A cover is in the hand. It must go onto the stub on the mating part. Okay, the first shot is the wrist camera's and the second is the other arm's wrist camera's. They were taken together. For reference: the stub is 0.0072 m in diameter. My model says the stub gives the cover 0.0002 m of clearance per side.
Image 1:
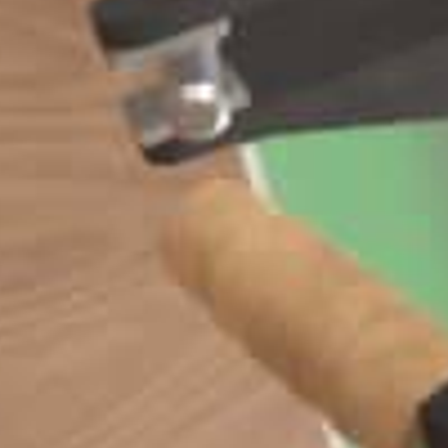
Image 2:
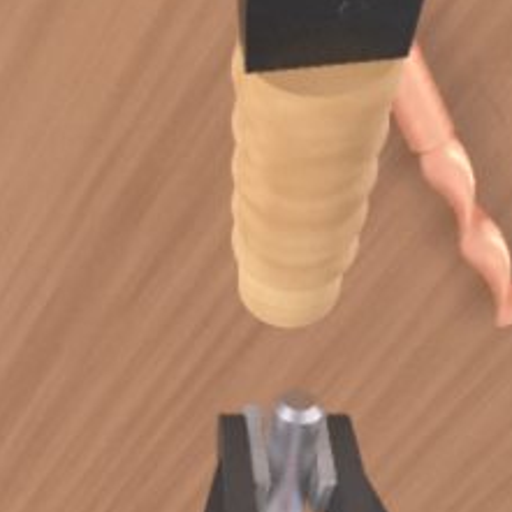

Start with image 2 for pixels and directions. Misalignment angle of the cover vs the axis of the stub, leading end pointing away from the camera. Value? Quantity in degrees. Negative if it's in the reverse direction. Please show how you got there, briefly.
If it were straight, the cover would be seen about 58° from end-on
It's seen about 30° from end-on
Its tail end leans 58 - 30 = 28° towards the camera, so its leading end points away from the camera
Answer: 28
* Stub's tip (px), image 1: (198, 117)
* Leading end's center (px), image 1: (210, 232)
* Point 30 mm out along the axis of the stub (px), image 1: (218, 263)
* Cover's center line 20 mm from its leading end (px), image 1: (320, 321)
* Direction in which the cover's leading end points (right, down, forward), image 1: [-0.60, -0.49, 0.64]
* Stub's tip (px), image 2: (298, 399)
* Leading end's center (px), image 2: (288, 283)
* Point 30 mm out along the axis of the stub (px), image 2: (329, 207)
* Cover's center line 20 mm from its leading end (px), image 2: (300, 189)
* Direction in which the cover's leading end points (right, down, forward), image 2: [0.11, 0.43, 0.90]
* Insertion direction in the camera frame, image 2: [0.00, 0.80, 0.60]
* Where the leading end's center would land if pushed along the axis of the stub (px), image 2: (273, 395)
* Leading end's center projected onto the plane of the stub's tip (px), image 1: (198, 145)
